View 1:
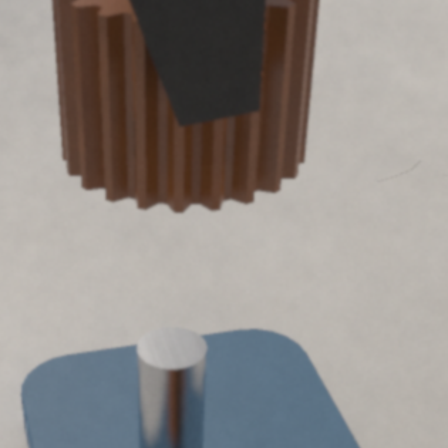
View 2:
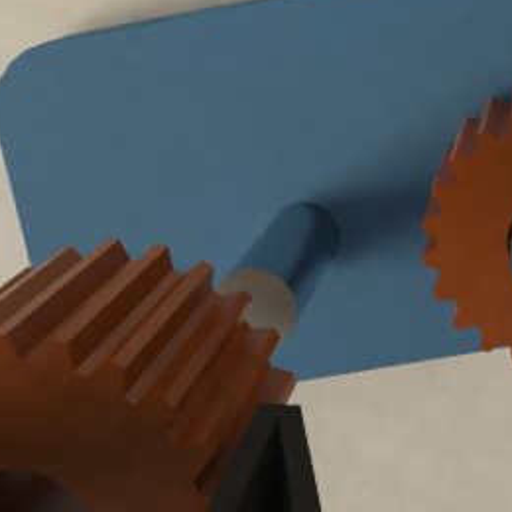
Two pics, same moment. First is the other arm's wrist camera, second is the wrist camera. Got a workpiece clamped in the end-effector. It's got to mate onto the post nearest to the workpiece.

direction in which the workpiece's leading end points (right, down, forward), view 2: [0.06, -0.13, 0.99]
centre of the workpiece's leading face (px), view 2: [129, 406]
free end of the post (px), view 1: [171, 347]
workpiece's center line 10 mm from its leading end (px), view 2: [89, 456]
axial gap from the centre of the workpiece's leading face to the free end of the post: 29.7 mm
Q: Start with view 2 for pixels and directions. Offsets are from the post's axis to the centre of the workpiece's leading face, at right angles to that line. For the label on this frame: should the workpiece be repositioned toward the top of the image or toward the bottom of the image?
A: Bottom
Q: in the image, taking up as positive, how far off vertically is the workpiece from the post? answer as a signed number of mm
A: +1.6 mm
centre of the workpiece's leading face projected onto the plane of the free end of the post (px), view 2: [215, 297]
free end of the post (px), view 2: [253, 311]
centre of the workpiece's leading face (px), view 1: [183, 151]
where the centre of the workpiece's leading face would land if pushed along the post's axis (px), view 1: [180, 329]
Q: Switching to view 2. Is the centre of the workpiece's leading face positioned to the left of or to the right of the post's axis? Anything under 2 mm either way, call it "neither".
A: left
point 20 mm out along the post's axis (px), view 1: [172, 231]
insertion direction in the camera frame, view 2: [0.06, -0.13, 0.99]
